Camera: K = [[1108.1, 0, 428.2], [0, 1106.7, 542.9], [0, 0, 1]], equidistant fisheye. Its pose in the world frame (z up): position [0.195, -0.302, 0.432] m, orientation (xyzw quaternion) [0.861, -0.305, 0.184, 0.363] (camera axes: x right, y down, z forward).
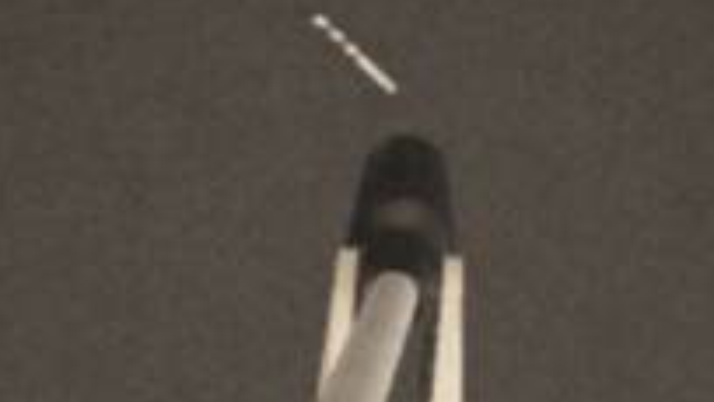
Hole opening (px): [397, 306]
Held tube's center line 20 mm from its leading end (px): [379, 331]
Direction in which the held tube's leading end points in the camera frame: [0.08, -0.49, 0.87]
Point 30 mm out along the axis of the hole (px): [394, 367]
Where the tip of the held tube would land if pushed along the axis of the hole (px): [394, 279]
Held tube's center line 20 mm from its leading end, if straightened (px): [390, 334]

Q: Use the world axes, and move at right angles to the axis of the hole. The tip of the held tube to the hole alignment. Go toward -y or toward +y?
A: -y

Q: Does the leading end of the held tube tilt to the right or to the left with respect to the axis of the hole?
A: Right

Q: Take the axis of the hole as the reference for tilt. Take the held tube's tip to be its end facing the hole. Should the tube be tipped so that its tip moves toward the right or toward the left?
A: Its tip should move toward the left.

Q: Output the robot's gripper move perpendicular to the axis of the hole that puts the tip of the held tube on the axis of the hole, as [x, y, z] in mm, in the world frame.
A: [-2.2, -4.6, 0.8]

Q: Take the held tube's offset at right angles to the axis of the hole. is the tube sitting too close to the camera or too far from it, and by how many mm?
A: too close to the camera, 5.1 mm

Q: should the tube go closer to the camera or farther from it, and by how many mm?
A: farther from the camera, 5.1 mm

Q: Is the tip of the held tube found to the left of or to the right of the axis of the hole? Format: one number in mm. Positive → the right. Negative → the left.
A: -0.9

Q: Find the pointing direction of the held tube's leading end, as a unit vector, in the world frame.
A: [0.46, -0.40, -0.79]

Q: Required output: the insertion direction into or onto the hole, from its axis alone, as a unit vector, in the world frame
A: [0.41, -0.35, -0.84]
